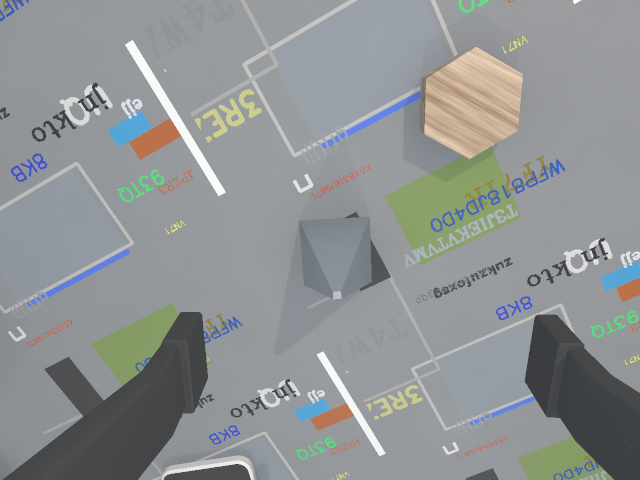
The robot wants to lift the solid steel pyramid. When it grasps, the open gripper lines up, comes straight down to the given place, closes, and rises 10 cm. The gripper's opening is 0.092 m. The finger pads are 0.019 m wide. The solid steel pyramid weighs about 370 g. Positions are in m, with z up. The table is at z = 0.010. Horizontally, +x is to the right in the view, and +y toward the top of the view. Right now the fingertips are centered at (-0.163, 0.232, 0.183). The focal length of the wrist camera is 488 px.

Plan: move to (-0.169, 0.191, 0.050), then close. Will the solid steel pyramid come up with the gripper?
Yes.

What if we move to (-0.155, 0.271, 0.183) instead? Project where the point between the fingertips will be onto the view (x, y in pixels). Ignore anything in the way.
(398, 214)

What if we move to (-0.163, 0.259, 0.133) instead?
(359, 209)

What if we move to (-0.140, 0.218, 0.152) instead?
(423, 334)

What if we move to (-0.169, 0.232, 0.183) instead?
(343, 347)
